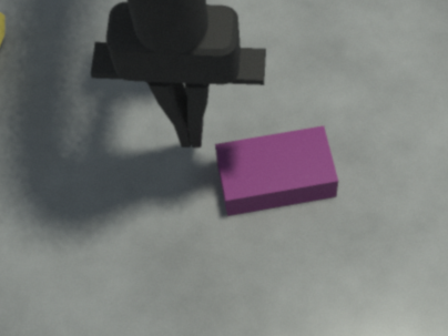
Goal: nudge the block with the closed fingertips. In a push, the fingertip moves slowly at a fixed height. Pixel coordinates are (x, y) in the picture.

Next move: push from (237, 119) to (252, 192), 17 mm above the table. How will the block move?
It slides, and turns counterclockwise by about 55° (seen from above).
